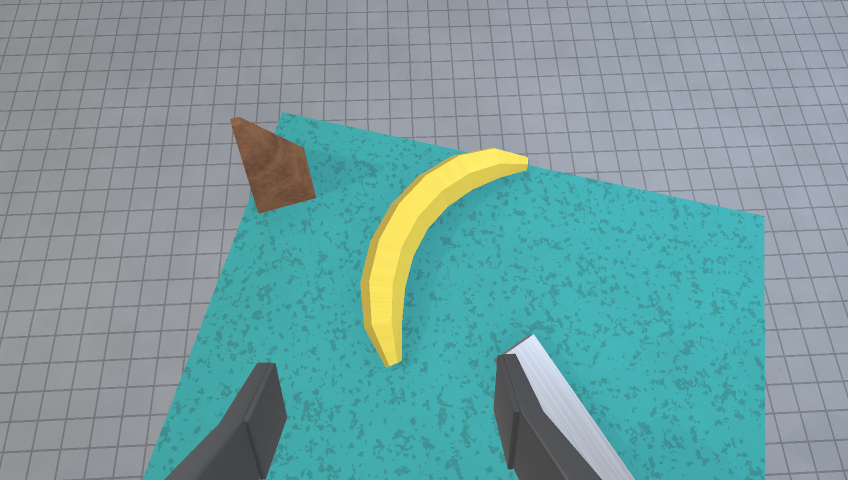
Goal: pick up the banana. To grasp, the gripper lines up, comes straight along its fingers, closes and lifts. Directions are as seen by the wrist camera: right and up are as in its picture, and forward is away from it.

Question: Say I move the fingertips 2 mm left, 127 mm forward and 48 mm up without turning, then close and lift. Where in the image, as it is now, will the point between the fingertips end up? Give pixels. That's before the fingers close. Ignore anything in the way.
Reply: (402, 239)

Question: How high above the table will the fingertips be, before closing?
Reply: 44 mm

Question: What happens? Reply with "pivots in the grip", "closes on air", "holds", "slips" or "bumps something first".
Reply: closes on air
